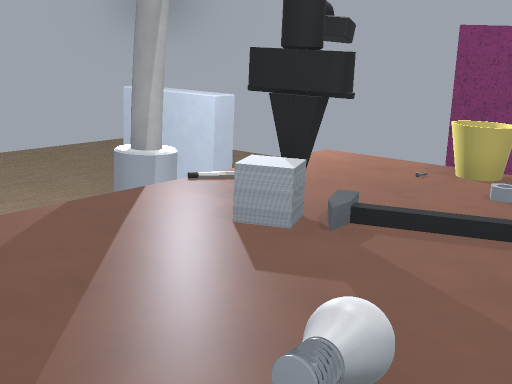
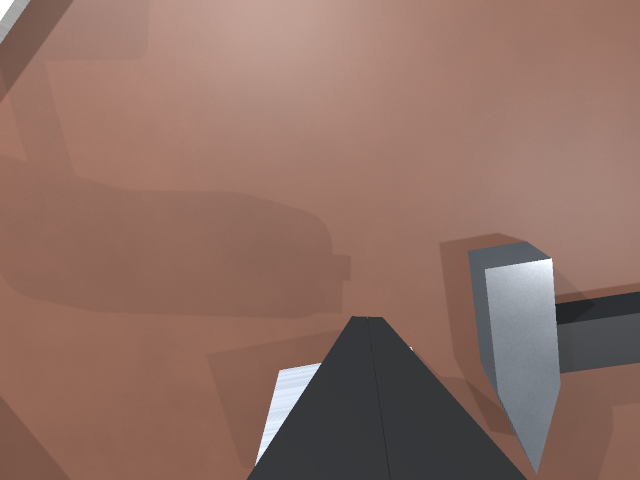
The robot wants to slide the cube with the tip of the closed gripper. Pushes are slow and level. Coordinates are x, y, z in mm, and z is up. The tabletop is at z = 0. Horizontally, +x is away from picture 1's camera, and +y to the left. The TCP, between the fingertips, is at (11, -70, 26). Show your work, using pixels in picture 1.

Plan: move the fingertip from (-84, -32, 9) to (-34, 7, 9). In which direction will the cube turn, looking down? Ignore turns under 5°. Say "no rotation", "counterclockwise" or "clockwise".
Center of mass: (270, 189)
Path: (258, 221) to (220, 207)
Looking along the push, its line passes 39 mm left of the center of mass.
Pushing on the left turns it clockwise.
Answer: clockwise
